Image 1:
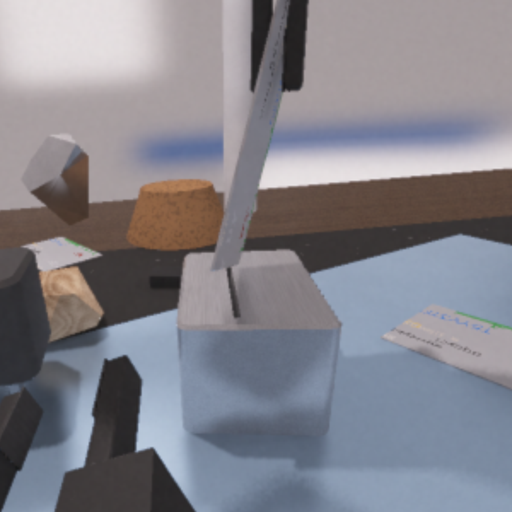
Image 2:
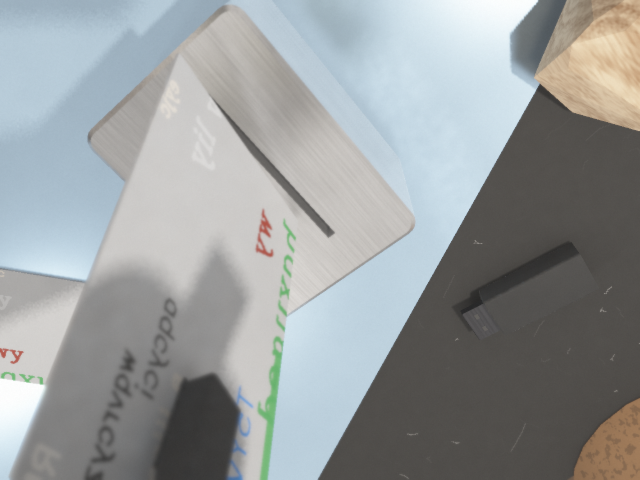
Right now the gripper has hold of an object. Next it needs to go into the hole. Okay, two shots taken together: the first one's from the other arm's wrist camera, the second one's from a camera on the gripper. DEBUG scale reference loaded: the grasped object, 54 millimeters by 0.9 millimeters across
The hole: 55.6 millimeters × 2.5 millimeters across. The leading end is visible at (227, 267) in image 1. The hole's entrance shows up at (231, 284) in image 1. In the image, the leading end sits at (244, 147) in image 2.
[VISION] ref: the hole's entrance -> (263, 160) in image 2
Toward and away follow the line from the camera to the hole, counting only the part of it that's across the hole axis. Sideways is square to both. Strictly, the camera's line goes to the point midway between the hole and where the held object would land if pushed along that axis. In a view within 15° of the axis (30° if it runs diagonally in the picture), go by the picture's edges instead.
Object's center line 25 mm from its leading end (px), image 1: (243, 200)
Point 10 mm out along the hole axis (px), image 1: (231, 260)
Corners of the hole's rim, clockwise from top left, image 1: (224, 260), (230, 260), (241, 317), (233, 317)
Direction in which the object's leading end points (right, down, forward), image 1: [-0.22, 0.96, 0.16]
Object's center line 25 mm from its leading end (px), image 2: (227, 226)
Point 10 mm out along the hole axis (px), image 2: (258, 174)
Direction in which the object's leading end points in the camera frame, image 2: [0.06, -0.75, 0.65]
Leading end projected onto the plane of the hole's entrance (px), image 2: (250, 133)
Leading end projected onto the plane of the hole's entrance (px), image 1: (227, 292)
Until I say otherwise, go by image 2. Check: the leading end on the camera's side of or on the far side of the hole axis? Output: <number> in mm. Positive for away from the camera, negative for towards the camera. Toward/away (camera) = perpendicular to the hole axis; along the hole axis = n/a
-5.3
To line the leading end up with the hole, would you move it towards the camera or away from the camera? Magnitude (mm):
5.3 mm away
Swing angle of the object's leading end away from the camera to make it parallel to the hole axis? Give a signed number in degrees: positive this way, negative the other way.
20.5
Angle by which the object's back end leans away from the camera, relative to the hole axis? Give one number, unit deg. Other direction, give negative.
20.5
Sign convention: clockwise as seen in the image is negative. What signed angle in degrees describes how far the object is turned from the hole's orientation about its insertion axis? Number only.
-15.5
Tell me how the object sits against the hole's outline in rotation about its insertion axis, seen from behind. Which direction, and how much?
Clockwise, 15.5 degrees
